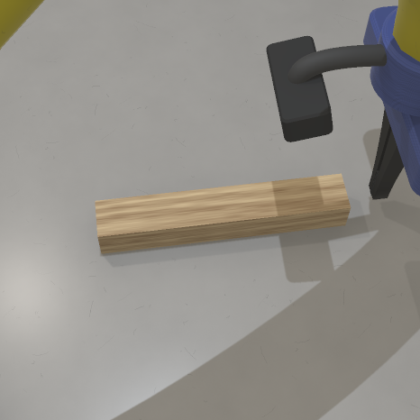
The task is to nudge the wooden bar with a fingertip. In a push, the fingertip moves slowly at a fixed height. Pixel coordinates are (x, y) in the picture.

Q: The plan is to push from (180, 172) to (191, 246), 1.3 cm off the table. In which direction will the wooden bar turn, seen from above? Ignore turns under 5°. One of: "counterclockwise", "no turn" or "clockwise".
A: counterclockwise
